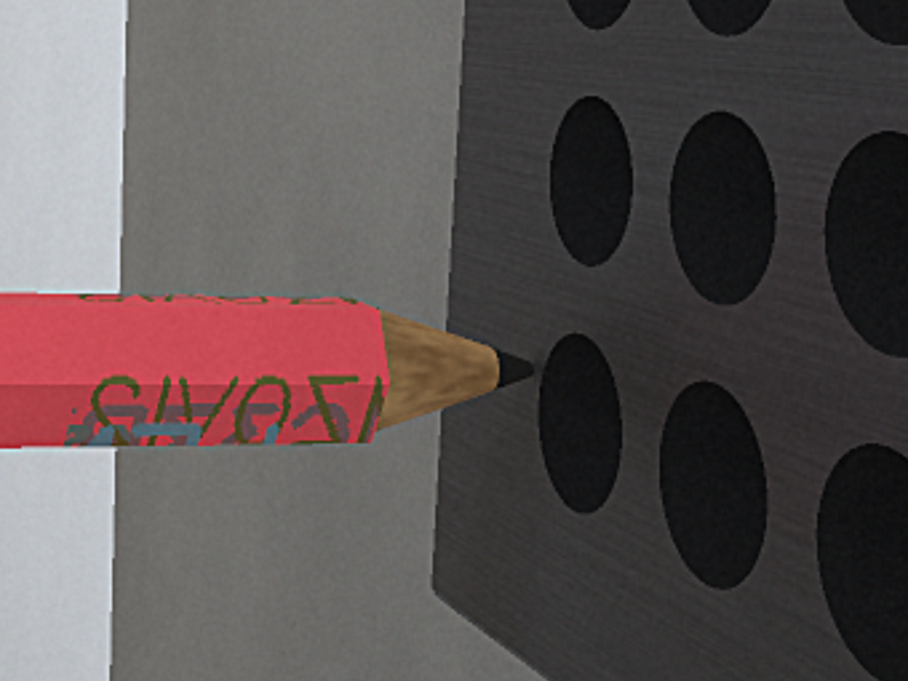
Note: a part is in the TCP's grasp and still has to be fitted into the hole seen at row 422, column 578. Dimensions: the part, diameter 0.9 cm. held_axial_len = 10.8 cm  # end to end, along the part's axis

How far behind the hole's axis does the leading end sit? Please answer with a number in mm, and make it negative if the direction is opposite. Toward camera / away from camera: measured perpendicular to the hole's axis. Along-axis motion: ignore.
6
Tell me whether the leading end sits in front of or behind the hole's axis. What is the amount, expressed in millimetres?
behind, 6 mm
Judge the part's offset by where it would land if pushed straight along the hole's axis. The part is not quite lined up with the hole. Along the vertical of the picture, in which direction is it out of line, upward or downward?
Upward
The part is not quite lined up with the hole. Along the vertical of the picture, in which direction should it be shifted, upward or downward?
Downward
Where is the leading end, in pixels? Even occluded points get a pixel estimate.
(530, 369)
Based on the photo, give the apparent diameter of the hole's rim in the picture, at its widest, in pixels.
181 px
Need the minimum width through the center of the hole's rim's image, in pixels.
83 px
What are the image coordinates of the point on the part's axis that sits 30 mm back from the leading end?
(72, 368)
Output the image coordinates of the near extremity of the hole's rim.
(621, 423)
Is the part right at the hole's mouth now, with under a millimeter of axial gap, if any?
yes
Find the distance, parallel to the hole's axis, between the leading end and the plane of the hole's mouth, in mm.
0 mm
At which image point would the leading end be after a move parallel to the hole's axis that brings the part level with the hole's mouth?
(532, 369)
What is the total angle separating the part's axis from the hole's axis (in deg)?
0.2°
